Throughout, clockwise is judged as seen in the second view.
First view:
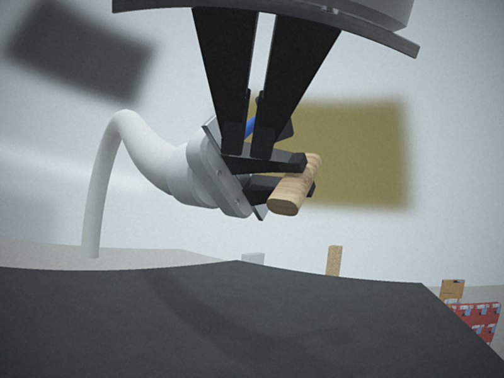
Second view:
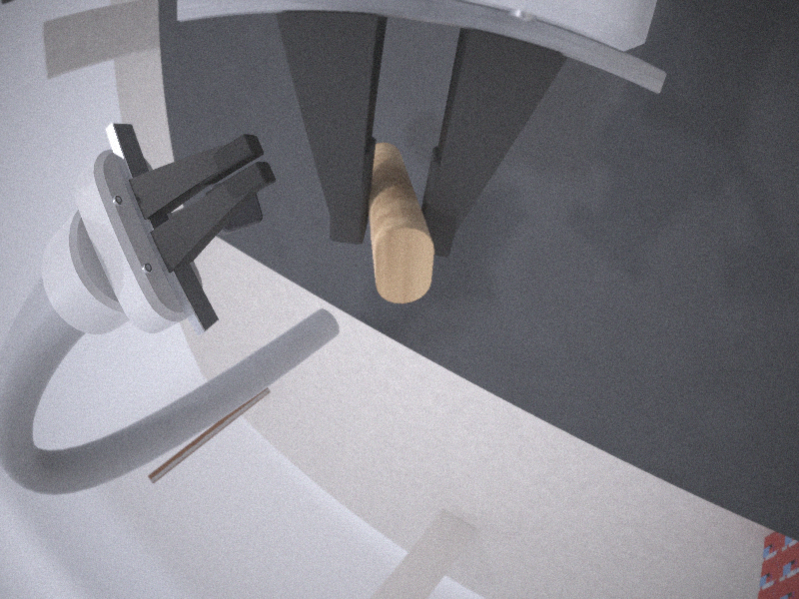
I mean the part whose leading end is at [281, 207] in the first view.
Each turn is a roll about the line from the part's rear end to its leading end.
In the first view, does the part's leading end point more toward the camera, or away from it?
Toward
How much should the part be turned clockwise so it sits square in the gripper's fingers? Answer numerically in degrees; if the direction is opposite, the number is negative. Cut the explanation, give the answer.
7
